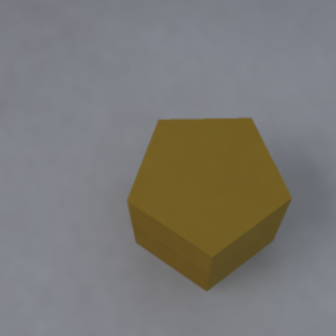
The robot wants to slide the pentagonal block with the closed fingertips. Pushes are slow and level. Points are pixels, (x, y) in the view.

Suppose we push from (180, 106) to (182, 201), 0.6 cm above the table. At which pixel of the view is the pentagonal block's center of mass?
(205, 200)

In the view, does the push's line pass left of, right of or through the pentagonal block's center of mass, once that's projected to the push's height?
Left of it

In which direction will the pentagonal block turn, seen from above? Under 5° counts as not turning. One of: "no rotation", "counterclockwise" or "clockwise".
counterclockwise
